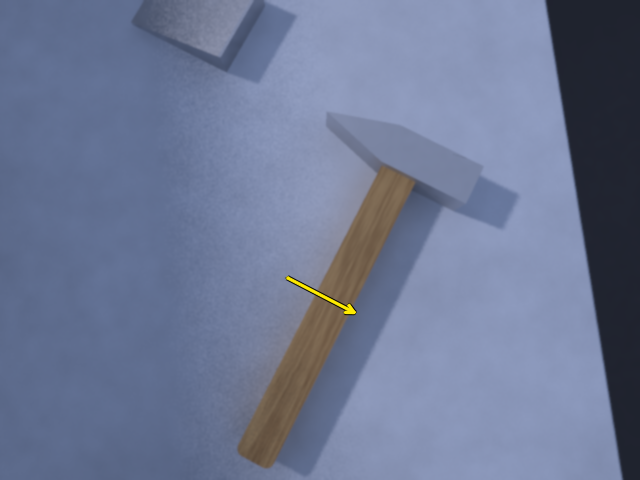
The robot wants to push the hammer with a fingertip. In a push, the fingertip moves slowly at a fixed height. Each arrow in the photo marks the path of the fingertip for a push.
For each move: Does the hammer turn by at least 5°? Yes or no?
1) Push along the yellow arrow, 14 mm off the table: Yes
